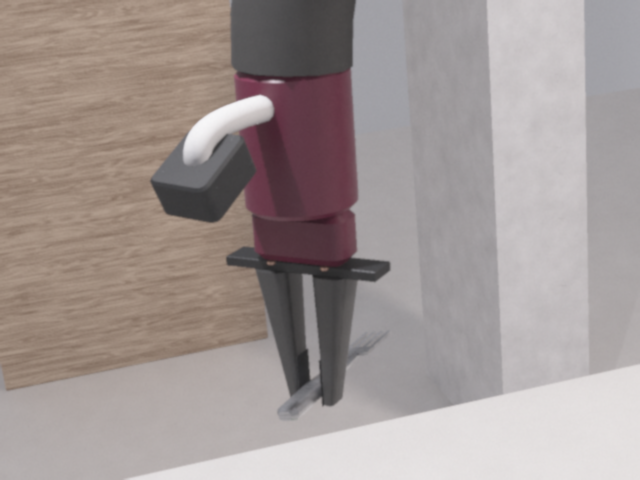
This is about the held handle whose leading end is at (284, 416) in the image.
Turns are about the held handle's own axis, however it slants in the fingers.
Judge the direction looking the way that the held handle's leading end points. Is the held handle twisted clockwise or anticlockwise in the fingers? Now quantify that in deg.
Clockwise, 11°
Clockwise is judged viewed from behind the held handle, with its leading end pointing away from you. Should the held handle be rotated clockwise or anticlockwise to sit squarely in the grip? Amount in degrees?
Anticlockwise, 11°
